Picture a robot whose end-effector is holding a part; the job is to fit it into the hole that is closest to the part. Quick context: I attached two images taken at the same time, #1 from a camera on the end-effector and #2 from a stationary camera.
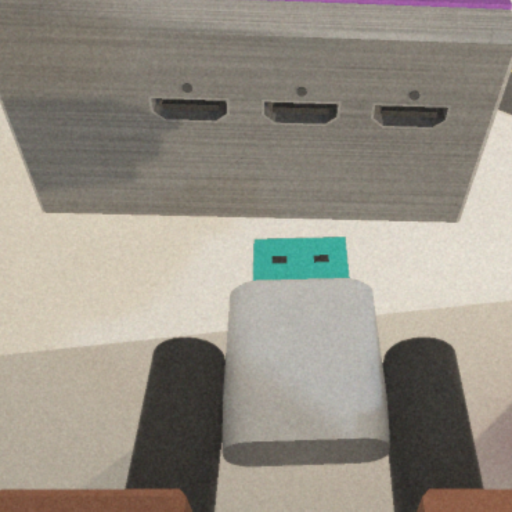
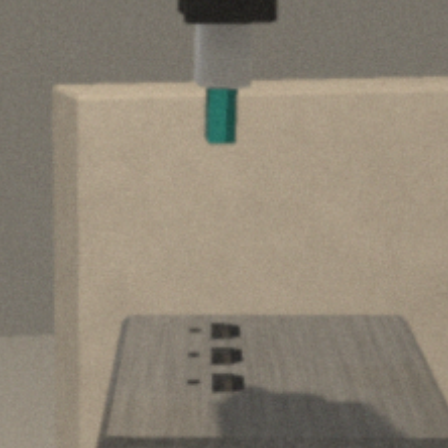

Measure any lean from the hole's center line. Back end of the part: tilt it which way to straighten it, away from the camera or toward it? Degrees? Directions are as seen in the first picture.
Toward the camera, 2°
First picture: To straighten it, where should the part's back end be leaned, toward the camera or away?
It should be leaned toward the camera.
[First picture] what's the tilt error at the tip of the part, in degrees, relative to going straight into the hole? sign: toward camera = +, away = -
+2°
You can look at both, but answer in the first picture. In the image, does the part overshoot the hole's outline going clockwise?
No.
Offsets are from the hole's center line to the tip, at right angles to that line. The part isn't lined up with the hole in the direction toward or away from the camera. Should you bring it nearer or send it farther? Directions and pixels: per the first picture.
Farther
